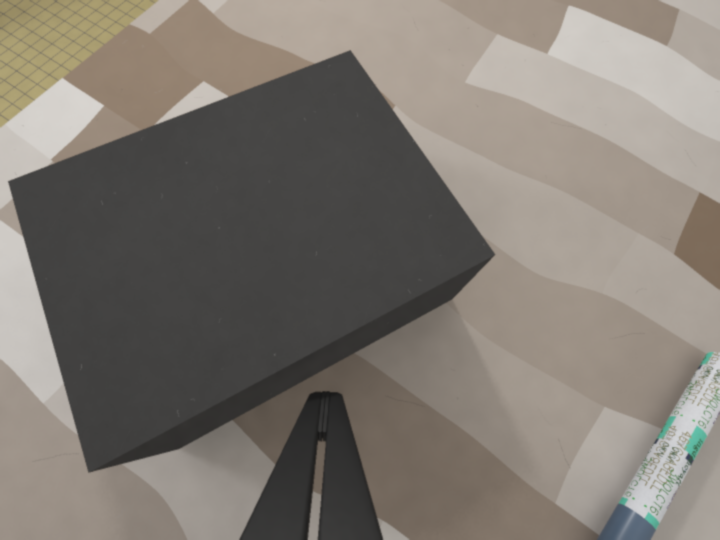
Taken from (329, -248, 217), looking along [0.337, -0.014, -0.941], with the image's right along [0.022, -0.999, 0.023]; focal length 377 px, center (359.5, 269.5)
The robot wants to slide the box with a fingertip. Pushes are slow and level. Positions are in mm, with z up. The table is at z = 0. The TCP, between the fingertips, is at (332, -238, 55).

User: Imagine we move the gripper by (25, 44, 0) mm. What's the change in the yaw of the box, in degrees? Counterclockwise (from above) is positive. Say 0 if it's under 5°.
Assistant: -16

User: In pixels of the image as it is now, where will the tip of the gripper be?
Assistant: (227, 331)

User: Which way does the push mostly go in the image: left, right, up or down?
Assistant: left

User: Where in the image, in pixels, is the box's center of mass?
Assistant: (264, 249)

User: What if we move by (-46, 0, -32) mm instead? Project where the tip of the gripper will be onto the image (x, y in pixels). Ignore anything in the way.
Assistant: (325, 506)

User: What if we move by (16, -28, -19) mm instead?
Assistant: (389, 362)

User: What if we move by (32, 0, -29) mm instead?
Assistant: (332, 331)
